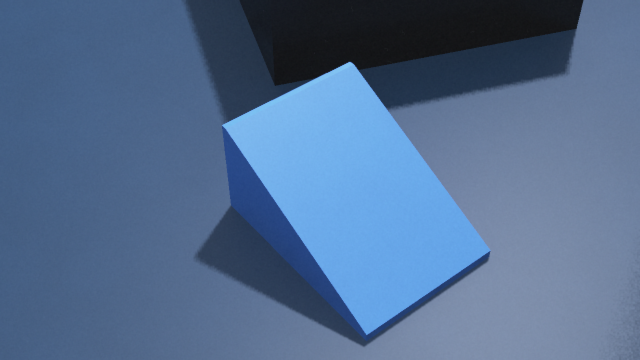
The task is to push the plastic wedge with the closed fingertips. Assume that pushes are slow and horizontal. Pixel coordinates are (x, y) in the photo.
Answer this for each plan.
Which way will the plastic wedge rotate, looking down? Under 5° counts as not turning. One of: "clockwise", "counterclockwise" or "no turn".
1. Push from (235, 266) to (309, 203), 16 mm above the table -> no turn
